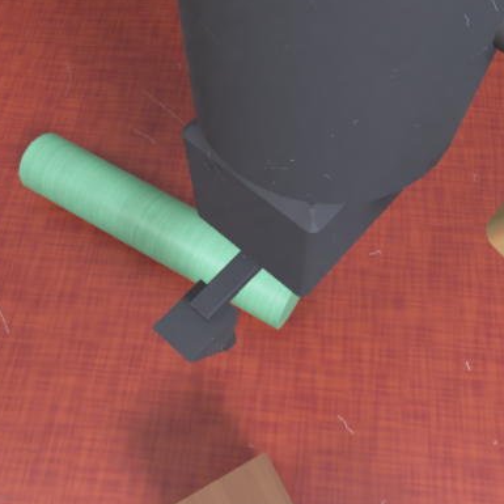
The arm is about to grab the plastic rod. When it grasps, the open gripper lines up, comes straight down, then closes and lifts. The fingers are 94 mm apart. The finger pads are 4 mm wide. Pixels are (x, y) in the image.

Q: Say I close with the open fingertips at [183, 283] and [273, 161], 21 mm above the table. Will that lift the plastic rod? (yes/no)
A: yes
